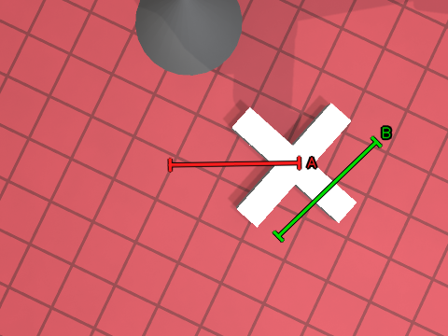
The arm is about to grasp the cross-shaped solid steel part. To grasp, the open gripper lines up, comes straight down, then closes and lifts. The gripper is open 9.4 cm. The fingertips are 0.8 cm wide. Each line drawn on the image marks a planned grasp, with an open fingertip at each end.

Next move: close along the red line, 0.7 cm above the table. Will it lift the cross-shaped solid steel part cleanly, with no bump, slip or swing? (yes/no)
no
